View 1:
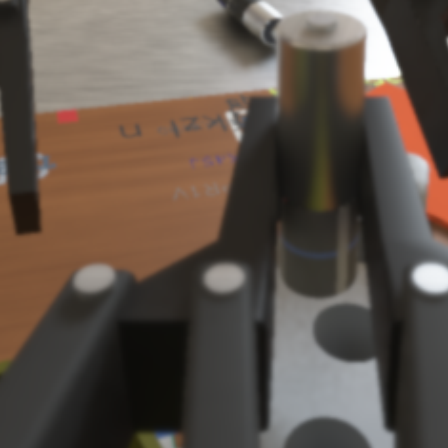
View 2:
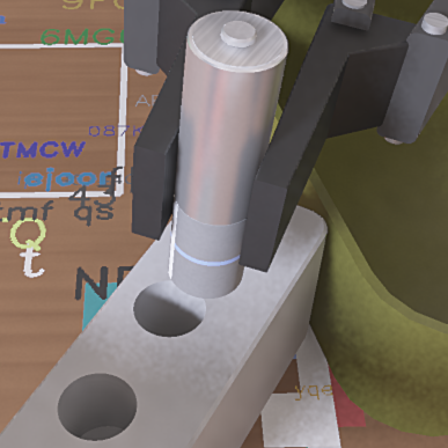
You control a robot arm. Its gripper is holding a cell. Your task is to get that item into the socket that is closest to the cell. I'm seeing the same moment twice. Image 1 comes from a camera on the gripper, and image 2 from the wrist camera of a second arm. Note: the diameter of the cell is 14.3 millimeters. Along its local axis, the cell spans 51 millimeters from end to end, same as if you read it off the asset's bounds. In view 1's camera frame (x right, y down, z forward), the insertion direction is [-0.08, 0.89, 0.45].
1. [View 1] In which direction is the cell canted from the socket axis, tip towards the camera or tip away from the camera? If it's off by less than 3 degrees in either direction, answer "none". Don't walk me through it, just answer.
none

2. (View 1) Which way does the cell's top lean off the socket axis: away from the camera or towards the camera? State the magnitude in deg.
Towards, 1 degree

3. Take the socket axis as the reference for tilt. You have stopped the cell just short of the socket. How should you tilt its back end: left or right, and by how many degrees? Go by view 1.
Right, 4°

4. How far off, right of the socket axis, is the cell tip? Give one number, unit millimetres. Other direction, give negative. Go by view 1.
-7.5

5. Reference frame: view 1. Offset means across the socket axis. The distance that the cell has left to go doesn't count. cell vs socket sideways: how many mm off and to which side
7.5 mm, left
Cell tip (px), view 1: [318, 272]
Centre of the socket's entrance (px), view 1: [350, 331]
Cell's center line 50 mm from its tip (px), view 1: [321, 26]
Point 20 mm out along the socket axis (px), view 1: [362, 251]
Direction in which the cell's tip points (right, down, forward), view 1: [0.00, 0.89, 0.45]
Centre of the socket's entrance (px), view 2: [169, 308]
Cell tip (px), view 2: [205, 270]
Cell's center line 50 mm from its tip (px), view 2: [238, 38]
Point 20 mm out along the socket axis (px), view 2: [167, 240]
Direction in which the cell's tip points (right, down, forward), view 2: [-0.08, 0.58, 0.81]
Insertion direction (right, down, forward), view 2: [-0.01, 0.60, 0.80]
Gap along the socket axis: 14.4 mm
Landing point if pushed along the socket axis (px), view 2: [204, 317]
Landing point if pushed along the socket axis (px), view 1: [312, 328]
